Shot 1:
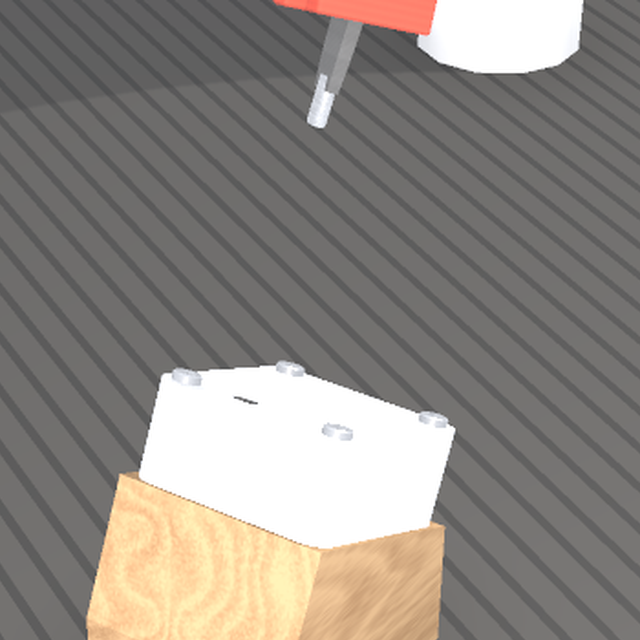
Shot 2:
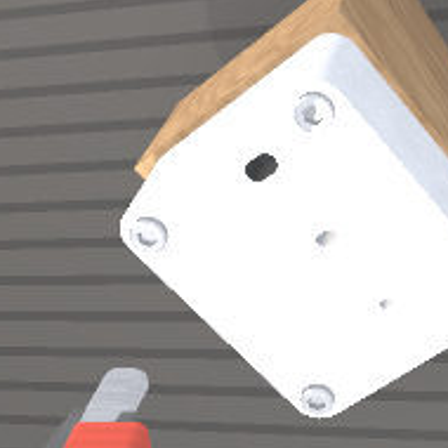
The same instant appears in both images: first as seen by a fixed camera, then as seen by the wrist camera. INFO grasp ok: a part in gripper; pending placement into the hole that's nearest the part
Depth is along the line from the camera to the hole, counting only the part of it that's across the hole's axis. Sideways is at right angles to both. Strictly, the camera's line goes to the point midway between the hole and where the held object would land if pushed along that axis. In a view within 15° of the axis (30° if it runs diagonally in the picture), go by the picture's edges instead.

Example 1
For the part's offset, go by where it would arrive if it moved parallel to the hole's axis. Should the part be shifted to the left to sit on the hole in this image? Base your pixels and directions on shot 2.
No
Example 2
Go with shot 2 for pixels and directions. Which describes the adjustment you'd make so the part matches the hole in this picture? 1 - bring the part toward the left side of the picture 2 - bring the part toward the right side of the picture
2
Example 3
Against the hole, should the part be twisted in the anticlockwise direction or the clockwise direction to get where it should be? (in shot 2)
anticlockwise
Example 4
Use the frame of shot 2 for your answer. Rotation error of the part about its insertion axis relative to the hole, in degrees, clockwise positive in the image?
+37.2
